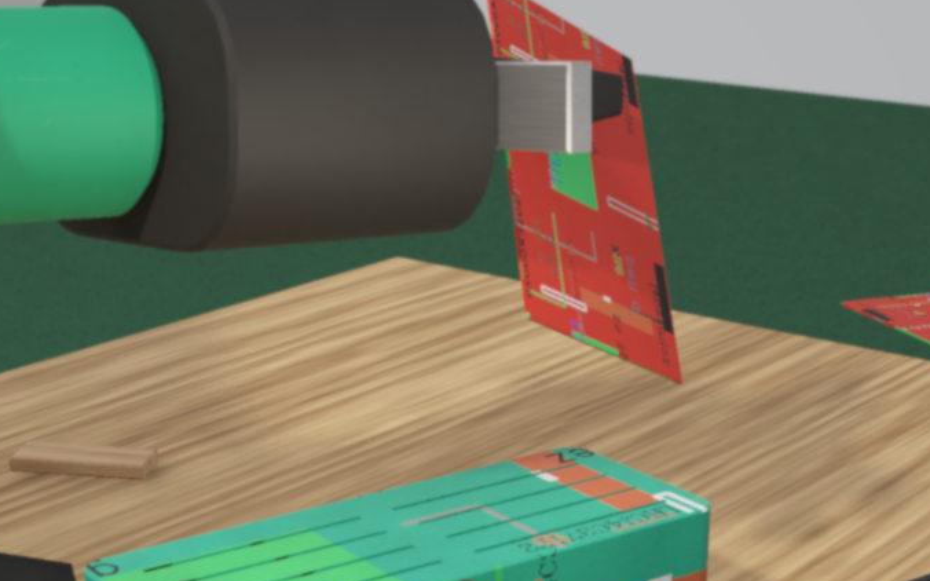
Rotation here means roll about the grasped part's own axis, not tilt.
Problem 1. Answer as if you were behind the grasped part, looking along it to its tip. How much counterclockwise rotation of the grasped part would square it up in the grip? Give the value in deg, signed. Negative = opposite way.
-9
